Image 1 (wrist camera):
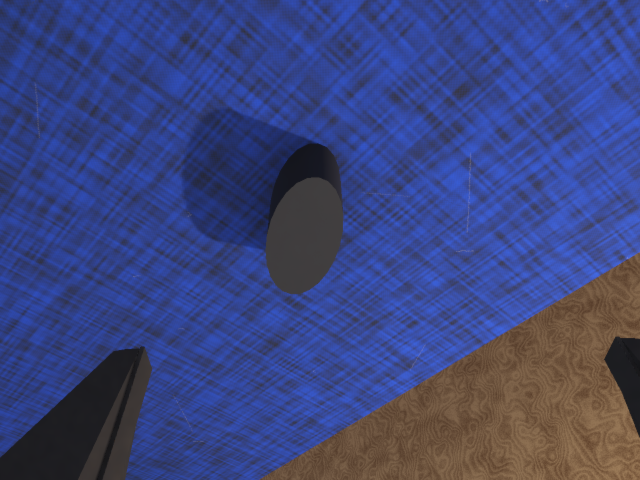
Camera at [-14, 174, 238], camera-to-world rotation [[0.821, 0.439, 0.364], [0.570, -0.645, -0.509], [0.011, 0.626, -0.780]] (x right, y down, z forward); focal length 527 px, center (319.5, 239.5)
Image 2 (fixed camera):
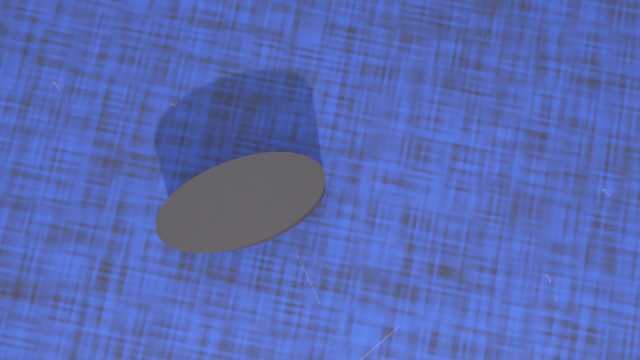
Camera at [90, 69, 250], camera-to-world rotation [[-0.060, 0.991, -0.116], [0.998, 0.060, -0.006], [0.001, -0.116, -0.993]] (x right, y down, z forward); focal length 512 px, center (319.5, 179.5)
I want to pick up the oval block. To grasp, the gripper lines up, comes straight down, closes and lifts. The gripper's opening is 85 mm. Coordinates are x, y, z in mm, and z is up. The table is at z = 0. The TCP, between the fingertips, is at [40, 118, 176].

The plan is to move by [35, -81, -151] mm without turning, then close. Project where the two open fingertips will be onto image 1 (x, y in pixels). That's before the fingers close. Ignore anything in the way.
[220, 230] and [386, 226]

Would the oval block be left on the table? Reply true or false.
false
